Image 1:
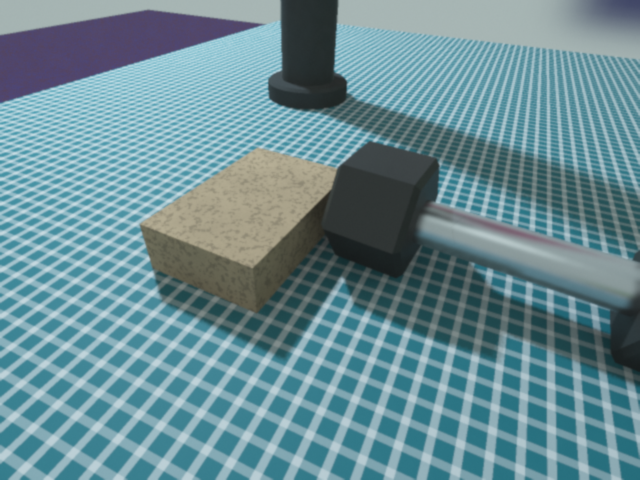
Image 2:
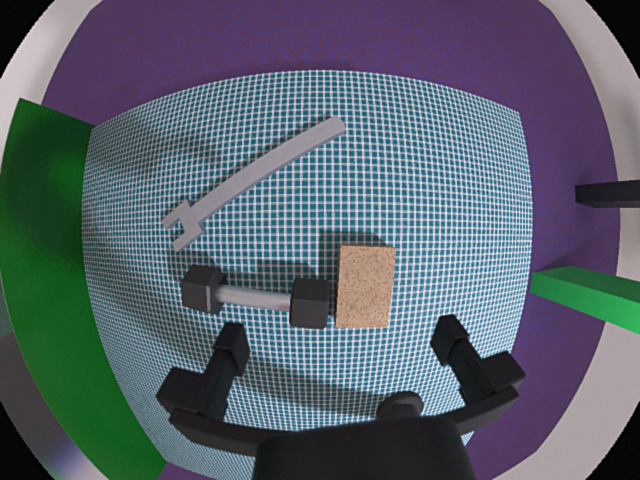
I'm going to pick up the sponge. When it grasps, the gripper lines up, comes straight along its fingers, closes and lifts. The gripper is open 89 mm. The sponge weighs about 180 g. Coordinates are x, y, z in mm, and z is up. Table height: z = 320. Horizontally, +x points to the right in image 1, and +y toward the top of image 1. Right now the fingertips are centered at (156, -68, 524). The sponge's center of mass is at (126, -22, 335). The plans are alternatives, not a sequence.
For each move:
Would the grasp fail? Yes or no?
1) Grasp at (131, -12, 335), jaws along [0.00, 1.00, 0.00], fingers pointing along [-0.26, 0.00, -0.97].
Yes
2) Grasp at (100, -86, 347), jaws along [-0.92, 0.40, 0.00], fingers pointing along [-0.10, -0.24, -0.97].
Yes
